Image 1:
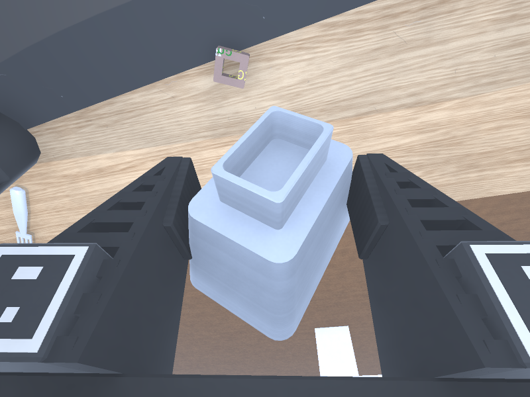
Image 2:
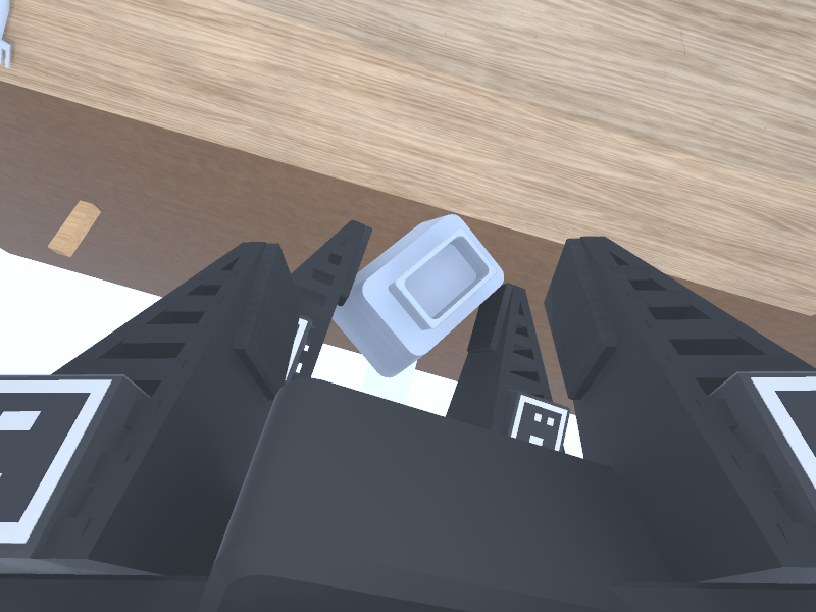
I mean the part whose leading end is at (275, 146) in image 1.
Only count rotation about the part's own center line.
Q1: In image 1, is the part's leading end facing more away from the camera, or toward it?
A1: Toward

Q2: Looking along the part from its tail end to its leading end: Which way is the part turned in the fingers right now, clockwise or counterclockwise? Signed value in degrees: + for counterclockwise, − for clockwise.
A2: 31
